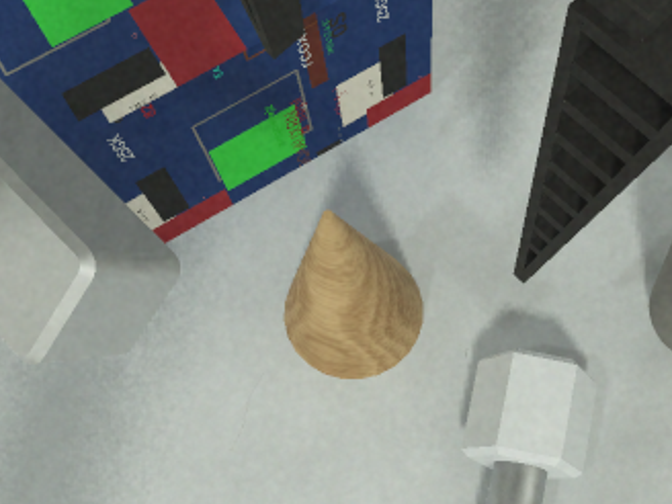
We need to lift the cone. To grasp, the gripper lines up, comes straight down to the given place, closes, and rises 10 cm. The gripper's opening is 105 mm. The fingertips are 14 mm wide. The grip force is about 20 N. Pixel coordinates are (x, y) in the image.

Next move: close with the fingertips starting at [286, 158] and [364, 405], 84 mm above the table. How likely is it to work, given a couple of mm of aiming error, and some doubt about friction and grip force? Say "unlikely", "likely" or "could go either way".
could go either way
